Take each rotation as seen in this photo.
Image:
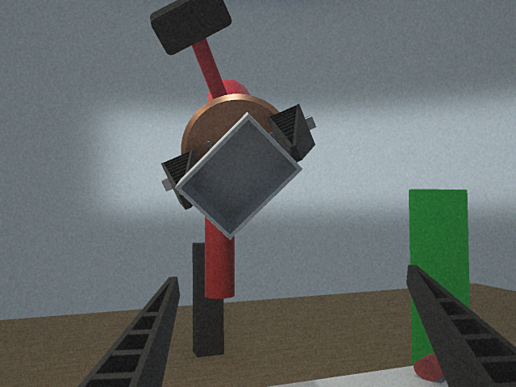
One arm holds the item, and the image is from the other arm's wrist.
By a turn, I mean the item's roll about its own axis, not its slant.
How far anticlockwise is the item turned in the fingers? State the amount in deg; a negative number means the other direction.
22
